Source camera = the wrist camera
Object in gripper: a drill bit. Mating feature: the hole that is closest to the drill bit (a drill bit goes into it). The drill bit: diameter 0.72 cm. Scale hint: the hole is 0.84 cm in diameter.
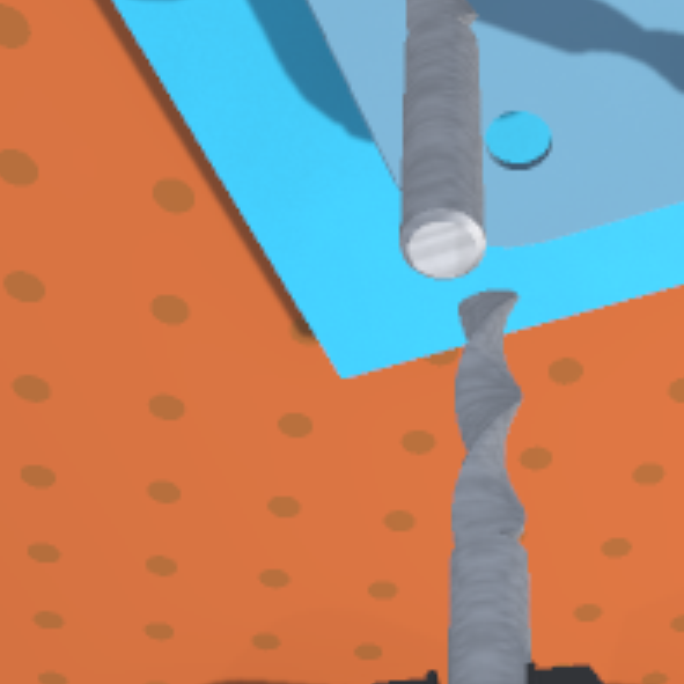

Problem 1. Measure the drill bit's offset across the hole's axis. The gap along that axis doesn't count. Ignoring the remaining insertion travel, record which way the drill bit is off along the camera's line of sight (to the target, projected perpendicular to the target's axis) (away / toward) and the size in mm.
Away, 2.9 mm

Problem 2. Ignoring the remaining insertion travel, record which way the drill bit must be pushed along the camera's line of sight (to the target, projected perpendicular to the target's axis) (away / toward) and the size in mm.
Toward, 2.9 mm

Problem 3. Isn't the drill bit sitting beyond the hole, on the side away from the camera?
Yes

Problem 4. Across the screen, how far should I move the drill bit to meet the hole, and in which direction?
4.5 mm to the right

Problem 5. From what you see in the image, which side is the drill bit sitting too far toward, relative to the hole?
The left

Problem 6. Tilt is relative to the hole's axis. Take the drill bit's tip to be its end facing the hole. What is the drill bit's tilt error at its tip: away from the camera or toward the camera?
The tip is off by 4° away from the camera.
